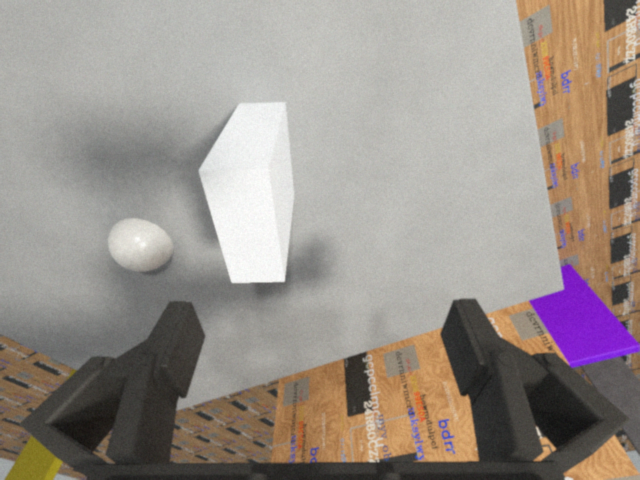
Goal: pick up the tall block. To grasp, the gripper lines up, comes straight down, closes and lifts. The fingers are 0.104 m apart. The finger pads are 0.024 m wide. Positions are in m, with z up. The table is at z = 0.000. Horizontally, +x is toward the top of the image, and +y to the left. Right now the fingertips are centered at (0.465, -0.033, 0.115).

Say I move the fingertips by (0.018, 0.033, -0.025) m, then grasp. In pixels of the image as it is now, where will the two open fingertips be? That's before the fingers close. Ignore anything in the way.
(133, 249) and (365, 246)

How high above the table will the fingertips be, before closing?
0.089 m

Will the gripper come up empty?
Yes
